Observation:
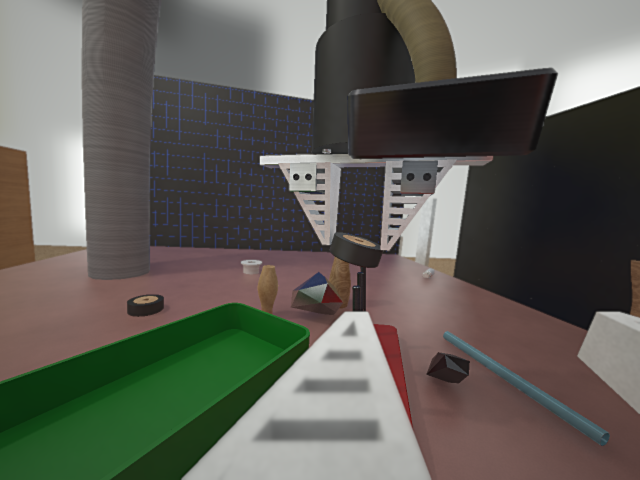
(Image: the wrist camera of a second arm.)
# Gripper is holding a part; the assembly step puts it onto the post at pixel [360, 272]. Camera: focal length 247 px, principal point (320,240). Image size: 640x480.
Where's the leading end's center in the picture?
(353,258)

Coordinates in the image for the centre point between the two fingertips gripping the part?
(356,245)

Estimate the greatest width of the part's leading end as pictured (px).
51

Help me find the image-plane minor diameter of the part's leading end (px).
12

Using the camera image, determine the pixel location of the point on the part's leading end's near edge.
(352,264)

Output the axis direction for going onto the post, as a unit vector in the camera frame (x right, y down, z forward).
[0.02, 0.99, 0.11]

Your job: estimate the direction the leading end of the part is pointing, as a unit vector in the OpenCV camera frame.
[-0.27, 0.94, 0.20]

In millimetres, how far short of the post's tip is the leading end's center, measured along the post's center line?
14.6 mm

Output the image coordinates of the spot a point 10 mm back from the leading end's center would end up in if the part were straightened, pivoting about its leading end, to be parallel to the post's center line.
(353,242)

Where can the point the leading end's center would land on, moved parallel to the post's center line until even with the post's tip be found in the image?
(353,280)

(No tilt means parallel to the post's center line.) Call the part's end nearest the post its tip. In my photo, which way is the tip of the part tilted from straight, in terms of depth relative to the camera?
Away from the camera

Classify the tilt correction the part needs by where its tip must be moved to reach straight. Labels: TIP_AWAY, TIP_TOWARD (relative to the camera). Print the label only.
TIP_TOWARD

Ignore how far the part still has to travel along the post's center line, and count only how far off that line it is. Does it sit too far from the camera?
No.

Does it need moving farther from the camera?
Yes.

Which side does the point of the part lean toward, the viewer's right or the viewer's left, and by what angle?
The viewer's left, 18°
